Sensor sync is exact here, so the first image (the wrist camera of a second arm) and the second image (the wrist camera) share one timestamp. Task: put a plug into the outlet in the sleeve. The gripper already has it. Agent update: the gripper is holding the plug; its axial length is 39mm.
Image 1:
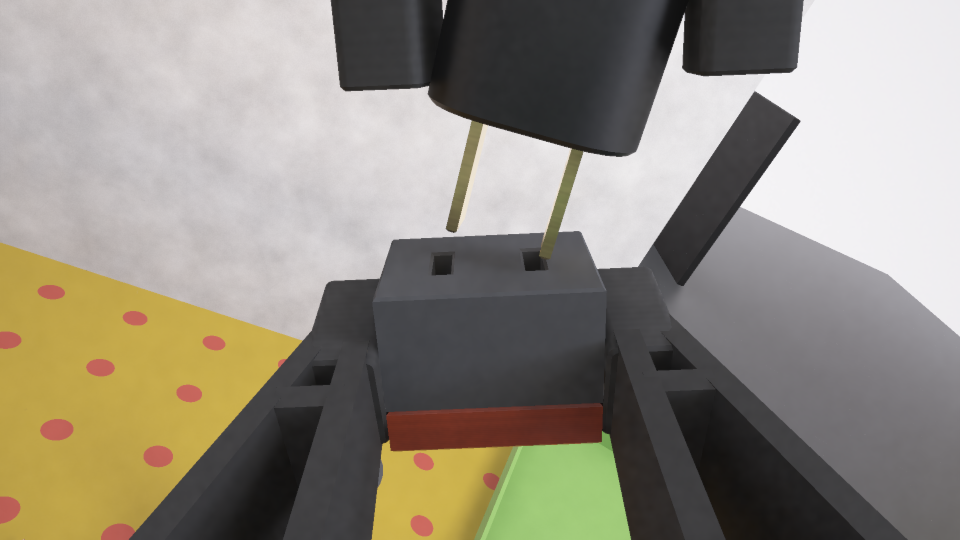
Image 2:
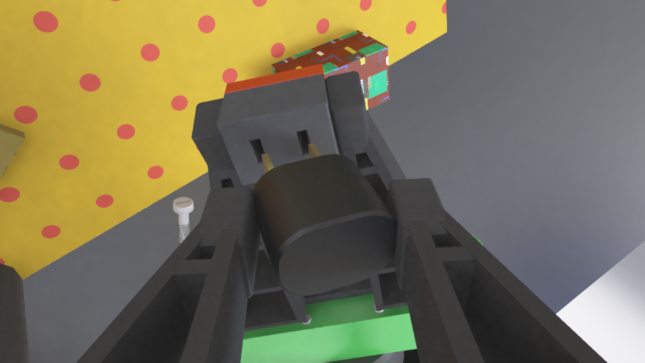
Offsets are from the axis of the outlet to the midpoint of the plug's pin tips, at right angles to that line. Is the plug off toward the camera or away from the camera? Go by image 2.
away from the camera
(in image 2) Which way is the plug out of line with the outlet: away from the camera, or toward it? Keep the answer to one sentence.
It is out of line away from the camera.
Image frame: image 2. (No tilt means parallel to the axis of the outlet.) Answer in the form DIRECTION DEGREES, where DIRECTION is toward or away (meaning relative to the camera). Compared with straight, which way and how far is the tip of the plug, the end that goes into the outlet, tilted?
away 5
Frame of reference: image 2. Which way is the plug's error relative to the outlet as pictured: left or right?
Right
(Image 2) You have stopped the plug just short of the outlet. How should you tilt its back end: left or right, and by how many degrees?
Left, 16°
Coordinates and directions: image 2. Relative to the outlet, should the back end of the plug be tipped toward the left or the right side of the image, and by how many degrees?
Toward the left side, 16 degrees
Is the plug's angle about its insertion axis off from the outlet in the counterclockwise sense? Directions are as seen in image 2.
No.
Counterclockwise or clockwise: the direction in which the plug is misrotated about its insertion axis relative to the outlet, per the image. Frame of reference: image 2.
clockwise
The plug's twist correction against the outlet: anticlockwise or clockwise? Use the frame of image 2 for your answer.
The twist correction is anticlockwise.
